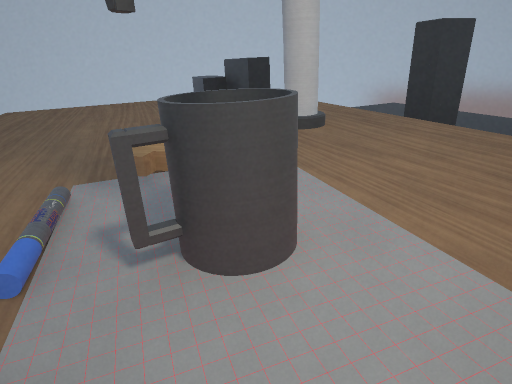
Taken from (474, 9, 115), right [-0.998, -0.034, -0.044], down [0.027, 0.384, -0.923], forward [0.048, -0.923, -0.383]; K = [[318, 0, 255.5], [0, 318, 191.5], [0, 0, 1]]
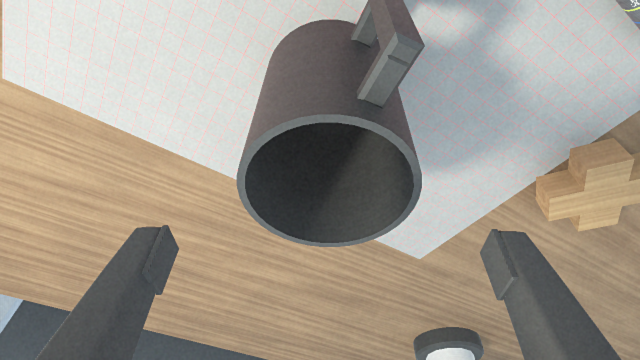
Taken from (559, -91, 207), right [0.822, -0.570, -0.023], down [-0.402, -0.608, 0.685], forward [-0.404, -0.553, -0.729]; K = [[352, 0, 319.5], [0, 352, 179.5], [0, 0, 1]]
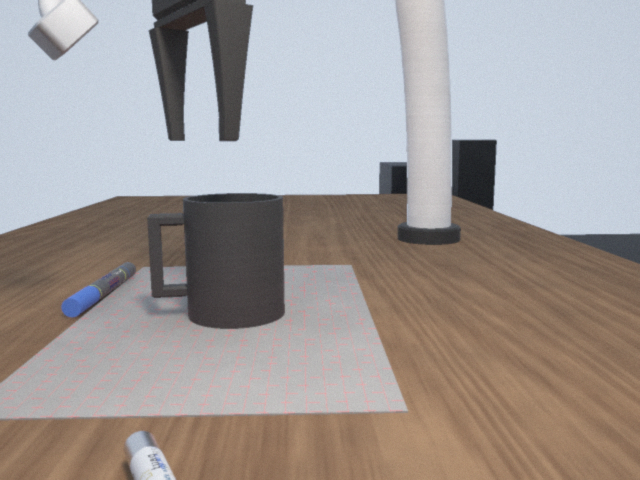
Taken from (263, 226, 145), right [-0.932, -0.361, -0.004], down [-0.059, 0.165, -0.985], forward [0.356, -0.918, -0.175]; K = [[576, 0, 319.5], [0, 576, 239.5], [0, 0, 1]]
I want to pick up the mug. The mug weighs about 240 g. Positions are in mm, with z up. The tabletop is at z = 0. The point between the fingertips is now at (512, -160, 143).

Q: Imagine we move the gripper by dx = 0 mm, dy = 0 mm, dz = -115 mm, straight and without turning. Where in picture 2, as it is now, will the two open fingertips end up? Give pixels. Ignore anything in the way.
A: (244, 64) and (415, 64)

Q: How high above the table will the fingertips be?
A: 28 mm

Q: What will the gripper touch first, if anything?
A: Nothing

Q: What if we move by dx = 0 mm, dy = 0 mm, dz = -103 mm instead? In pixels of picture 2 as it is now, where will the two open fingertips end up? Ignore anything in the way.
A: (239, 74) and (419, 75)

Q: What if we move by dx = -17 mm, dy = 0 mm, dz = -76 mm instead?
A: (202, 119) and (395, 120)

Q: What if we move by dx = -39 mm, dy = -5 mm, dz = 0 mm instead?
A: (113, 281) and (375, 285)

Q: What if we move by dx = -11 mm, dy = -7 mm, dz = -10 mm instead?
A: (179, 233) and (449, 236)

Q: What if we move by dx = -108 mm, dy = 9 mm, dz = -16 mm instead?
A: (7, 279) and (213, 282)

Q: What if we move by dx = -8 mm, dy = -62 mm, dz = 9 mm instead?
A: (283, 347) and (523, 351)

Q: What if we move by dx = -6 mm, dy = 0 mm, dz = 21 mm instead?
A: (134, 307) and (488, 313)
